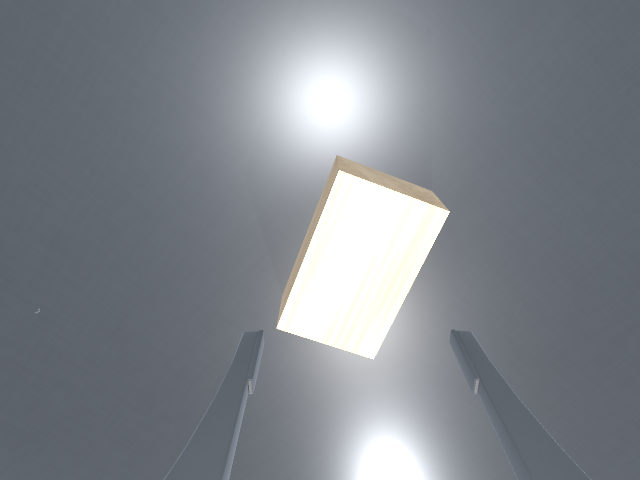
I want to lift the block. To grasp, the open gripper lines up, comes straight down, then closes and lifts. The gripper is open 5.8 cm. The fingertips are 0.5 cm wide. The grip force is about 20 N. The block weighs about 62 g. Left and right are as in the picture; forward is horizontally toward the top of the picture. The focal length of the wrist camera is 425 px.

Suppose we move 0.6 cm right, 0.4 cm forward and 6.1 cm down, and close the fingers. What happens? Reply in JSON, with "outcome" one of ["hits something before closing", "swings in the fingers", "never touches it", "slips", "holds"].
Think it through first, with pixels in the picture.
Open fingertips: (296, 248) and (427, 248)
Their height above the table: 1.6 cm
Way in: clear.
The fingers overlap it by 1.4 cm from their tips.
Width at the pads: 5.0 cm
Once gripped, the pads press on it about 20° from head-on.
Weight: about 62 g
Center of mass: (355, 258), 0.6 cm horizontally from the middle of where it's gripped
The pads can hold that.
Answer: {"outcome": "holds"}

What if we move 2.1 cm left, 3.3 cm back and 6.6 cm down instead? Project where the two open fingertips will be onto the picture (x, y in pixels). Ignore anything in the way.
(242, 313) and (361, 313)

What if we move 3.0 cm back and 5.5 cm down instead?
(282, 319) and (409, 319)

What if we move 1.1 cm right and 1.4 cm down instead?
(301, 312) and (471, 312)

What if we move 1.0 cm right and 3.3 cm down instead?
(300, 285) and (451, 285)

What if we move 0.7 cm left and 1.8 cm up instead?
(230, 375) and (443, 375)

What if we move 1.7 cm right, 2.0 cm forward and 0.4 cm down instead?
(319, 274) and (511, 273)

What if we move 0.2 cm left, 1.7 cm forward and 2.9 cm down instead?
(267, 248) and (427, 247)
